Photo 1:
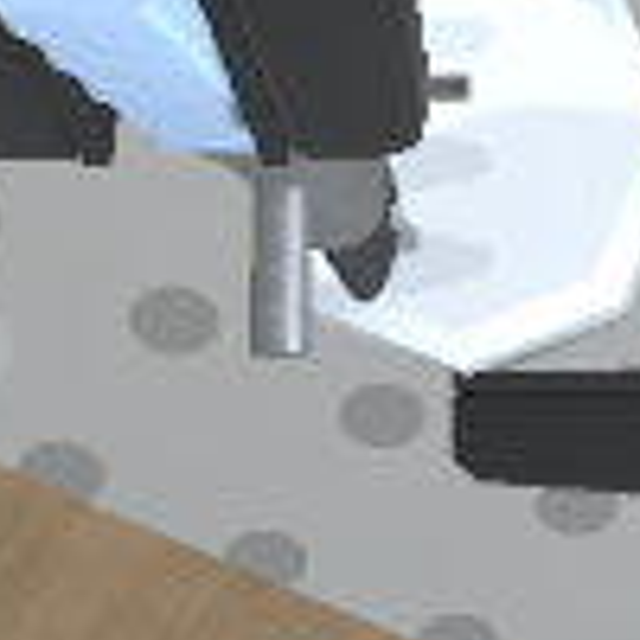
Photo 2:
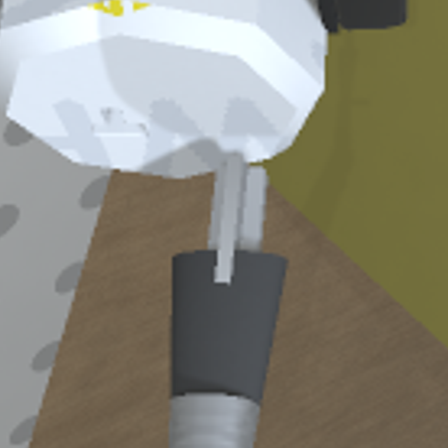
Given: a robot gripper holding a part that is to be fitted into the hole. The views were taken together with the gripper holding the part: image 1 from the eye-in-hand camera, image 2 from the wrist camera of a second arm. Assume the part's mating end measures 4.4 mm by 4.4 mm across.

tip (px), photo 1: [386, 243]
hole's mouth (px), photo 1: [433, 86]
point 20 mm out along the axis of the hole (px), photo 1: [405, 33]
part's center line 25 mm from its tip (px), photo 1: [321, 179]
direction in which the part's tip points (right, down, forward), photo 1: [0.00, 0.10, 0.99]
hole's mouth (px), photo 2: [114, 122]
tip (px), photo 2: [239, 164]
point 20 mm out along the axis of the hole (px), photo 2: [91, 333]
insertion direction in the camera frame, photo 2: [-0.02, -0.88, 0.47]
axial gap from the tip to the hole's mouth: 3 mm
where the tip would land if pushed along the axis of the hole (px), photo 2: [241, 134]
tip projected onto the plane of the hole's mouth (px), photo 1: [391, 248]
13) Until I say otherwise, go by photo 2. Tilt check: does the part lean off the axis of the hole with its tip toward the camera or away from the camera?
toward
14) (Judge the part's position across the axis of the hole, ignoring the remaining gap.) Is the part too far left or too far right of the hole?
right
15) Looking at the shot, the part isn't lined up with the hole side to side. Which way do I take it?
Left
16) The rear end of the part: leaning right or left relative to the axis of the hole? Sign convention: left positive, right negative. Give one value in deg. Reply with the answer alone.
+2
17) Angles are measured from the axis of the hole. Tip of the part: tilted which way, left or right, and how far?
2° to the right
